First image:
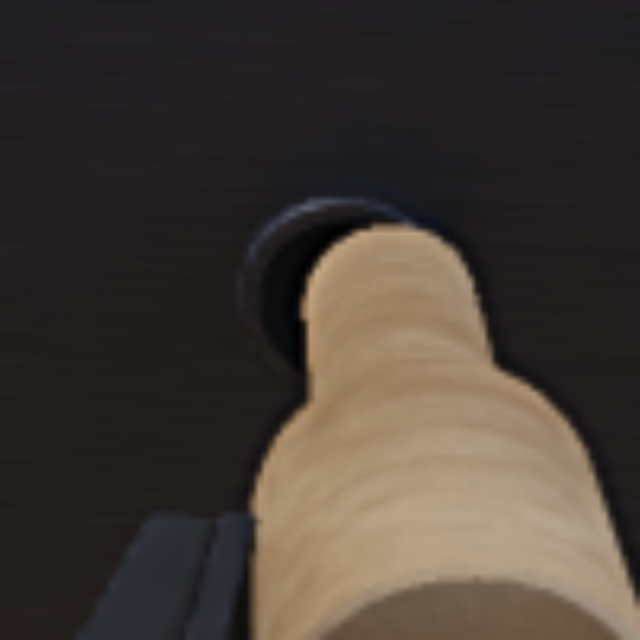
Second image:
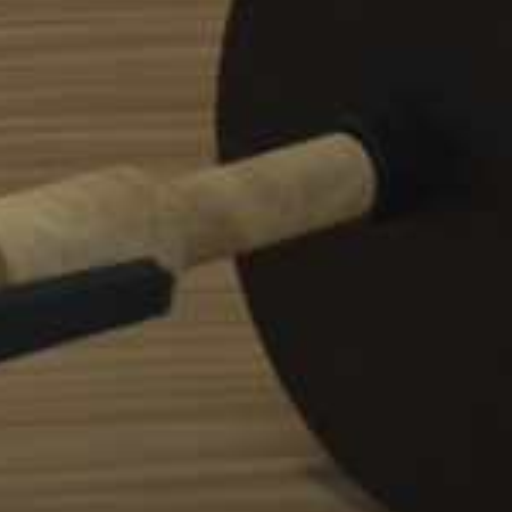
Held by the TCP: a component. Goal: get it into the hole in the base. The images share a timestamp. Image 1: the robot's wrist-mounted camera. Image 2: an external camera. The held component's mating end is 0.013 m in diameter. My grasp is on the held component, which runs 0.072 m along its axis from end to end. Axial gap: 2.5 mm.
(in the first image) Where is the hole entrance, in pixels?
[344, 303]
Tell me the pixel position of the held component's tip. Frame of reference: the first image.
[389, 302]
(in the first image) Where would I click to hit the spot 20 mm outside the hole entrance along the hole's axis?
[325, 391]
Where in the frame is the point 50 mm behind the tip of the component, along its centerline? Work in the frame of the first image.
[435, 577]
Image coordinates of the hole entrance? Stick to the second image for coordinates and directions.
[350, 171]
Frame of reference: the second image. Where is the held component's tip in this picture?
[351, 174]
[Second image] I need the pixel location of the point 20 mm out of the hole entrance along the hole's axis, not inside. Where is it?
[241, 196]
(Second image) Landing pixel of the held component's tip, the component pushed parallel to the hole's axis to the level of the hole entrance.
[364, 171]
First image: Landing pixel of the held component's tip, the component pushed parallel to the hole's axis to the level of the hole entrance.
[390, 292]
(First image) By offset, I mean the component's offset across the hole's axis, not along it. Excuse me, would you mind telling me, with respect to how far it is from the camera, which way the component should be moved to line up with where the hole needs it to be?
Farther from the camera
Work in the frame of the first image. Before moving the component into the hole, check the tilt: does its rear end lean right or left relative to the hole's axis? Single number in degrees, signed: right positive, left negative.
+6
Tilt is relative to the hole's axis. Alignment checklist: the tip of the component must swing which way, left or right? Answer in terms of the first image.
right
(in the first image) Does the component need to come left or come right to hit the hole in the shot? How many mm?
Left, 3 mm
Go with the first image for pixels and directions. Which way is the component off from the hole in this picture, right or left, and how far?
Right, 3 mm
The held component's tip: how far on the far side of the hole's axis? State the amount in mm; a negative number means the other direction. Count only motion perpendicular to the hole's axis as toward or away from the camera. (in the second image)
-4
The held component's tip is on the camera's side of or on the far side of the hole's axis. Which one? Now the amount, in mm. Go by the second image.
Camera's side, 4 mm
